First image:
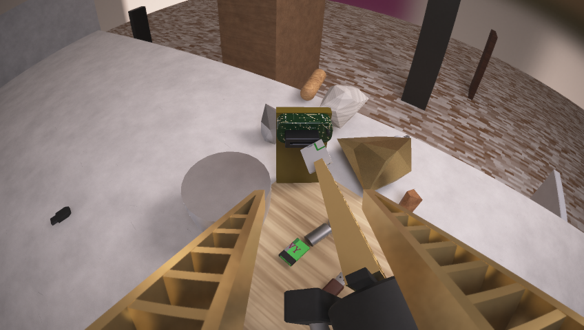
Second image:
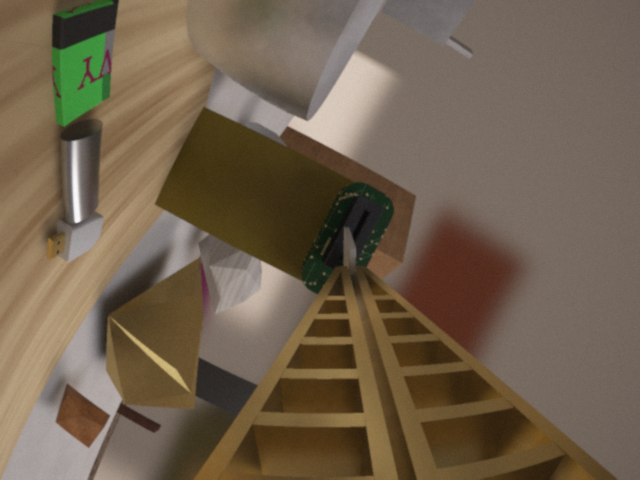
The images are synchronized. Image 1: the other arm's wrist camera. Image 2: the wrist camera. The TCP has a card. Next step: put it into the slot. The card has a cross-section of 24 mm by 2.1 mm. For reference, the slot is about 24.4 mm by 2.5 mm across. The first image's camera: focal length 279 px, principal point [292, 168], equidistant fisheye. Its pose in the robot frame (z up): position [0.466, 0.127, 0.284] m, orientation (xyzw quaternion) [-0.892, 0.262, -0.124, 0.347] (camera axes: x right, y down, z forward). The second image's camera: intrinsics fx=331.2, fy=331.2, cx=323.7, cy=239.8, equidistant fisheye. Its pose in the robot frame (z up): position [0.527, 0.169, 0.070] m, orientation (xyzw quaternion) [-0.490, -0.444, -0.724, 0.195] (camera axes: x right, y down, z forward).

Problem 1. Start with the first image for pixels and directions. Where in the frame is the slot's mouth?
[302, 143]
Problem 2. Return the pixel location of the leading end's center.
[311, 145]
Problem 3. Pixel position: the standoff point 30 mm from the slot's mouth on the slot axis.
[305, 165]
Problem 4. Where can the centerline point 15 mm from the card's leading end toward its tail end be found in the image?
[315, 155]
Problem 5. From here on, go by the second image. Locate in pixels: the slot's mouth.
[354, 236]
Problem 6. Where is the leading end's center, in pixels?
[345, 254]
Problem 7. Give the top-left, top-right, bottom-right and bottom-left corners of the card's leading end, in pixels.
[343, 226], [348, 226], [347, 280], [342, 280]
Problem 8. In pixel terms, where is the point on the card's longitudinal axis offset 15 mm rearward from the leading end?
[348, 266]
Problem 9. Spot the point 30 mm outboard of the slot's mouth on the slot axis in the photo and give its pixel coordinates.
[370, 243]
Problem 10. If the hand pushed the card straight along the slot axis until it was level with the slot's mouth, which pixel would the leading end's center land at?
[345, 253]
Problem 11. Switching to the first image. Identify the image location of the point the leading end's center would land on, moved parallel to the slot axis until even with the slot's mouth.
[310, 143]
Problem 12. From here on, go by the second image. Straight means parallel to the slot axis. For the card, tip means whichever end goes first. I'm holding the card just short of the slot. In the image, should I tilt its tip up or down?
Down
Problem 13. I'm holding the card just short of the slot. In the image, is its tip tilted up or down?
Up
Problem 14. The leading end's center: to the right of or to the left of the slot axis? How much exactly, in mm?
4 mm left
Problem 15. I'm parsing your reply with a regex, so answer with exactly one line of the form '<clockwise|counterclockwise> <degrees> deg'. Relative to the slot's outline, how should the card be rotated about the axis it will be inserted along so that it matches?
clockwise 27.9 deg
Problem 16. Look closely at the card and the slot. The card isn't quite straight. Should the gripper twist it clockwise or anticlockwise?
clockwise
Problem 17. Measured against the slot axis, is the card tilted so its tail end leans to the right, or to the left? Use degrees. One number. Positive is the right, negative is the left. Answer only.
-5.3
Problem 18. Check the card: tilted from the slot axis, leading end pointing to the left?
no
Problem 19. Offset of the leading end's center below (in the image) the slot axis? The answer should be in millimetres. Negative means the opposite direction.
8
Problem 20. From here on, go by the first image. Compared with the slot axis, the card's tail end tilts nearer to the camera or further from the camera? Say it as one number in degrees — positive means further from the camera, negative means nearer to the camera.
2.2
